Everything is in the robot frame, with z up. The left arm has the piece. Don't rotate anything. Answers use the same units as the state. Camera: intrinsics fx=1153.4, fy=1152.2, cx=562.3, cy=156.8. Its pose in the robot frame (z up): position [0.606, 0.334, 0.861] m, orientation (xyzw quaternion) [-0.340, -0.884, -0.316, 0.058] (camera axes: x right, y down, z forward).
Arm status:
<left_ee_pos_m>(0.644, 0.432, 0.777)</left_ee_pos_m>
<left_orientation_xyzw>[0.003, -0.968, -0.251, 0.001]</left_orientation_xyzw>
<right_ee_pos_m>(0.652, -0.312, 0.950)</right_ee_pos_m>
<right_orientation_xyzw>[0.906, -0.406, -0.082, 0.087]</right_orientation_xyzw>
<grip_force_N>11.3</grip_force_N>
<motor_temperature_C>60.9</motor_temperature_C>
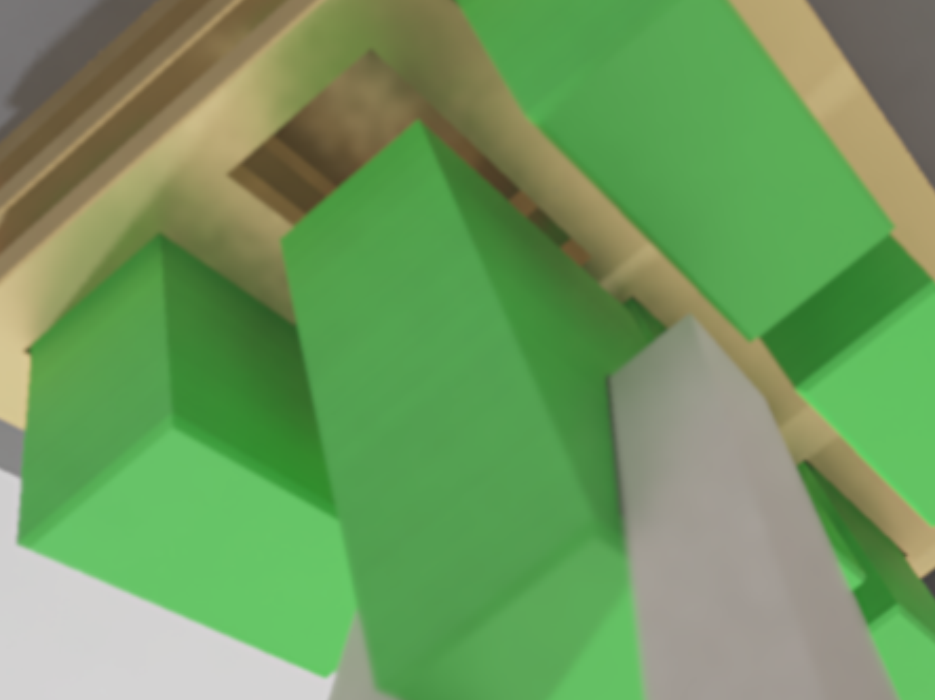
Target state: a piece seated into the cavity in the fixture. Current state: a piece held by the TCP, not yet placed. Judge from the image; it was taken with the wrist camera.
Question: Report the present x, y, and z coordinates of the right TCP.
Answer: (0.652, -0.312, 0.950)
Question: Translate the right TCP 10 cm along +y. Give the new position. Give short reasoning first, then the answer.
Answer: Now at (0.652, -0.312, 0.950)
Move by (0.000, 0.100, 0.000)
x: 0.652 + 0.000 = 0.652
y: -0.312 + 0.100 = -0.212
z: 0.950 + 0.000 = 0.950
Answer: (0.652, -0.212, 0.950)
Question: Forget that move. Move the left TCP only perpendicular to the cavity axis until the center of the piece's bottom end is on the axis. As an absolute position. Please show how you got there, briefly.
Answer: Now at (0.644, 0.432, 0.777)
Move by (0.000, -0.007, 0.000)
x: 0.644 + 0.000 = 0.644
y: 0.432 - 0.007 = 0.425
z: 0.777 + 0.000 = 0.777
Answer: (0.644, 0.425, 0.777)
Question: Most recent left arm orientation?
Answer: [0.003, -0.968, -0.251, 0.001]
